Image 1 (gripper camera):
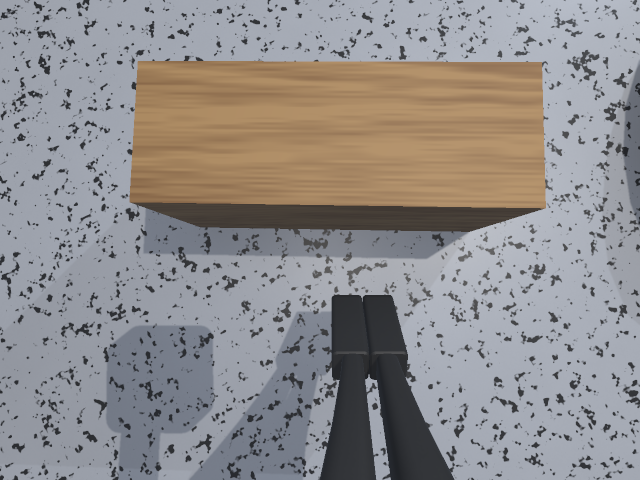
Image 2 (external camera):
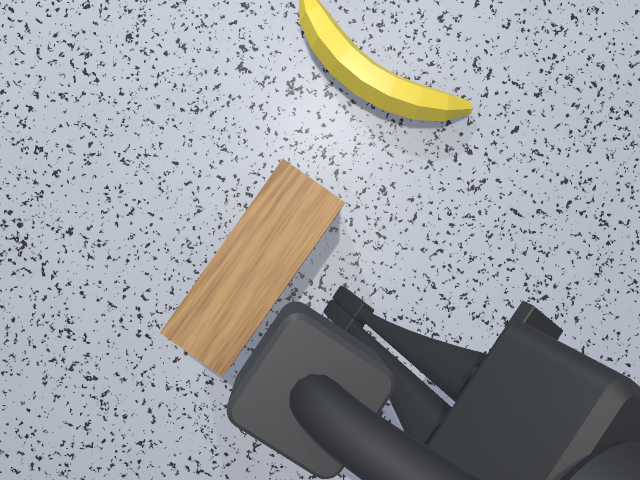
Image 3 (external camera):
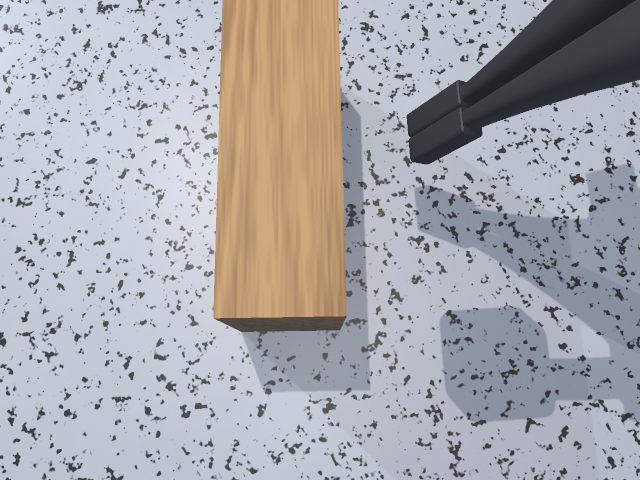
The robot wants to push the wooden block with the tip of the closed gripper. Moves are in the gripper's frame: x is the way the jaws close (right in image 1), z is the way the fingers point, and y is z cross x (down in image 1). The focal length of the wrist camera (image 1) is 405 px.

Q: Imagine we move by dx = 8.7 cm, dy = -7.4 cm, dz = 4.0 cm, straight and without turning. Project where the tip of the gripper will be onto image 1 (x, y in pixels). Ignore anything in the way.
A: (602, 67)

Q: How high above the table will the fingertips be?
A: 4.6 cm

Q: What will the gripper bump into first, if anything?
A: The wooden block
